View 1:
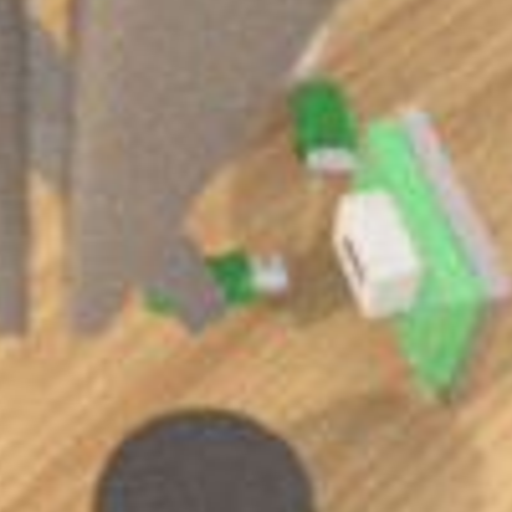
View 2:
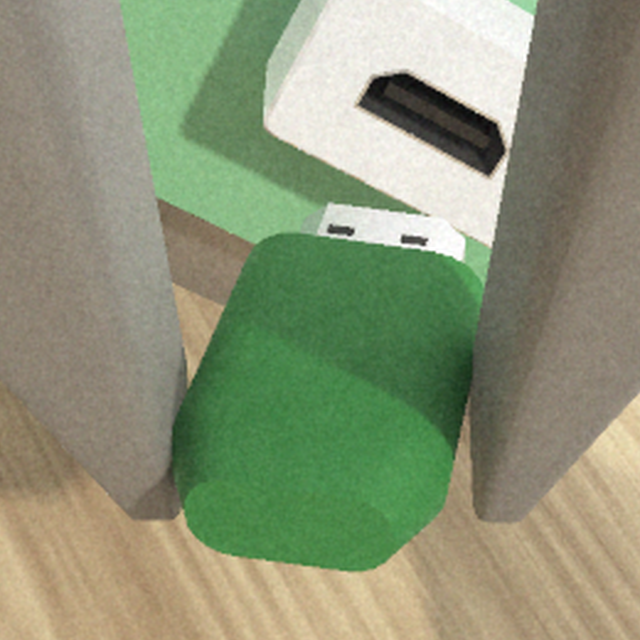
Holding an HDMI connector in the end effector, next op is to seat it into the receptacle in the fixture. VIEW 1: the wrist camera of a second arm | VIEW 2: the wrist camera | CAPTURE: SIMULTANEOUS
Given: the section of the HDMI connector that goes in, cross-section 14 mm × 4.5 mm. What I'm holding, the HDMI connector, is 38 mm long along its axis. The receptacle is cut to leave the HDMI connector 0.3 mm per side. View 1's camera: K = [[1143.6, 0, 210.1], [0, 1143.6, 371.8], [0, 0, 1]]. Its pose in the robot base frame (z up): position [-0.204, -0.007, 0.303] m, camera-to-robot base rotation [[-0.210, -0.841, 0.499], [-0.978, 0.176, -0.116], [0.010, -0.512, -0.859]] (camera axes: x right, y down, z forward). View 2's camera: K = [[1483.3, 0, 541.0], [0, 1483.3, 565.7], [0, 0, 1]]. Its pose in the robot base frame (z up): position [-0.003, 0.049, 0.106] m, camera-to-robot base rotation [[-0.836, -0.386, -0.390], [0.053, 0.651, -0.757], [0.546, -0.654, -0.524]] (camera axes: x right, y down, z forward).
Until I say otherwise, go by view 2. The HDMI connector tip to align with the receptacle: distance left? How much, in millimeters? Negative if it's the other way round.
-5.6
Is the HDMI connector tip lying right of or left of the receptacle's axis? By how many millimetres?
5.6 mm left
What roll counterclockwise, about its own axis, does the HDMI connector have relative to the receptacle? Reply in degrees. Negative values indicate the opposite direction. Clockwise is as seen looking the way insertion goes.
+28
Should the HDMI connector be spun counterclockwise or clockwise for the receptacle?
Clockwise
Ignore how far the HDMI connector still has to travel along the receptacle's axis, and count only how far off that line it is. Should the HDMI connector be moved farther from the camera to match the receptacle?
No
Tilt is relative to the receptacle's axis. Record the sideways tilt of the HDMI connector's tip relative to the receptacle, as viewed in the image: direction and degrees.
Right, 12°
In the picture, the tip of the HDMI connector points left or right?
right
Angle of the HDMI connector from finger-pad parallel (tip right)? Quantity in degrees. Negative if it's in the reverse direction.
+11
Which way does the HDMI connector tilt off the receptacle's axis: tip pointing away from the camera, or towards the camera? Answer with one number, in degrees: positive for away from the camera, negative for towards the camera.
-1
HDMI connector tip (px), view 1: [284, 270]
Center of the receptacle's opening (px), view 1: [353, 258]
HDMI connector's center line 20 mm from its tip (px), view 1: [211, 281]
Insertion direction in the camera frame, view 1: [0.96, -0.23, 0.15]
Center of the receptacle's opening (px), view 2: [438, 120]
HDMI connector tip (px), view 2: [385, 232]
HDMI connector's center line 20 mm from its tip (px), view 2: [341, 368]
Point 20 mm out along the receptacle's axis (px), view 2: [451, 226]
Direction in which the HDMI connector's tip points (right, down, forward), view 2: [0.09, -0.68, 0.72]
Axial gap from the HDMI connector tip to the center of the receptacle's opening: 18.2 mm
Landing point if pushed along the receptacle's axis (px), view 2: [380, 135]
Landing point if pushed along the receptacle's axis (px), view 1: [347, 255]
